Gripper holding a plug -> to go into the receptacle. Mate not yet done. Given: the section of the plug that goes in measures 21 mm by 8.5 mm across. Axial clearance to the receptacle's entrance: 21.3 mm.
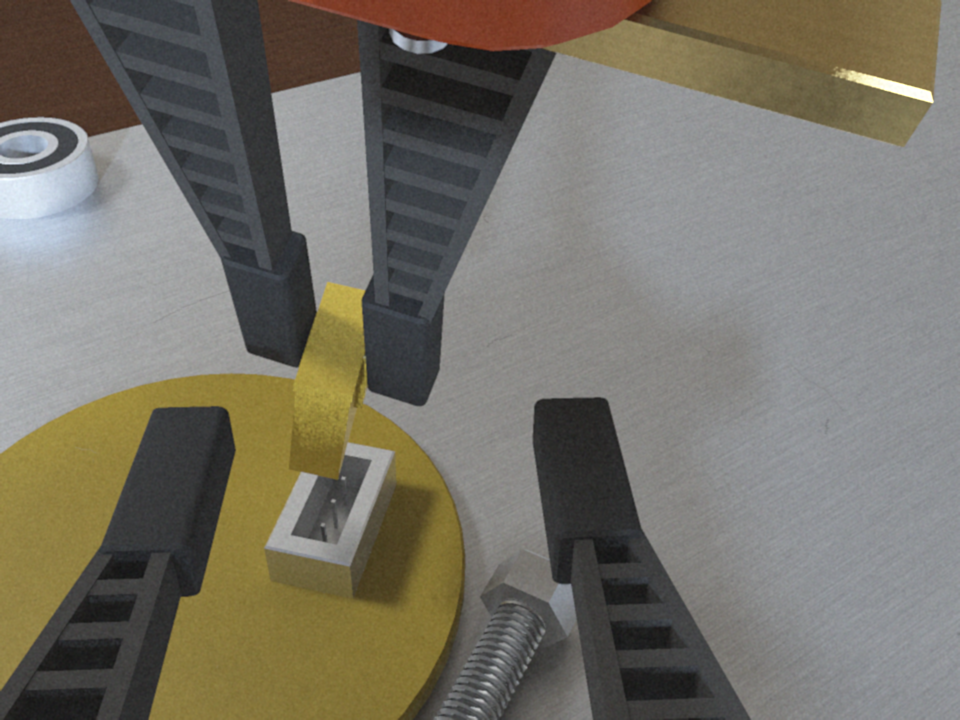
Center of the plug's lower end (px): (326, 427)
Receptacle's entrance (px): (332, 496)
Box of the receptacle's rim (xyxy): [290, 451, 372, 544]
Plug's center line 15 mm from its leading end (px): (334, 373)
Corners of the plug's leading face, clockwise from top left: (317, 378), (362, 388), (337, 480), (288, 470)
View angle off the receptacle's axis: 39.9°
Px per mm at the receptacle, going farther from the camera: 4.0
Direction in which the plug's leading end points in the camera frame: [-0.20, 0.65, 0.73]
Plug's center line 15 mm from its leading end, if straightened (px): (320, 365)
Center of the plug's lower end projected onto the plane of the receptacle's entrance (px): (335, 503)
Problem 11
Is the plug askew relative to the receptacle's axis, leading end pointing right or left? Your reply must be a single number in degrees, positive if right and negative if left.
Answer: -8.2
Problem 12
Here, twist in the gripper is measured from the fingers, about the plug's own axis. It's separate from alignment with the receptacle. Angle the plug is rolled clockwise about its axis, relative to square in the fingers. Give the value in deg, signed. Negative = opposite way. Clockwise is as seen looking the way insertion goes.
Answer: -10.0
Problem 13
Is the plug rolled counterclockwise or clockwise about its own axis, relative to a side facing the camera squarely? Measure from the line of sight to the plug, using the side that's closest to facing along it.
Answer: Clockwise
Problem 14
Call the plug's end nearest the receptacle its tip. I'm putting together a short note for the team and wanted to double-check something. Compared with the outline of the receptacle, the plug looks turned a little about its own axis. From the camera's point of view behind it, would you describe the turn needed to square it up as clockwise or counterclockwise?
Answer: Clockwise
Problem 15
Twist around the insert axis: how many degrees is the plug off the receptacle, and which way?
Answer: 6.7°, counterclockwise
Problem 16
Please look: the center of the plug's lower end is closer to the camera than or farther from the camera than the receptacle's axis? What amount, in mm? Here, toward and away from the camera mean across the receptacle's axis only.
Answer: 2 mm closer
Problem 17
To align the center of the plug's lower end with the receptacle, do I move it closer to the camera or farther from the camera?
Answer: Farther
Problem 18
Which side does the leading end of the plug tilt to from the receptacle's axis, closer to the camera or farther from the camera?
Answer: Farther
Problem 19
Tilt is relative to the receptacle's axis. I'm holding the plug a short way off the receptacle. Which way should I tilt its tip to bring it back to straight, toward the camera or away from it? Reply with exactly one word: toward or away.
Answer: toward
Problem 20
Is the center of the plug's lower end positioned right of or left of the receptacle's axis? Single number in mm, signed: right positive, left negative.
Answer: 0
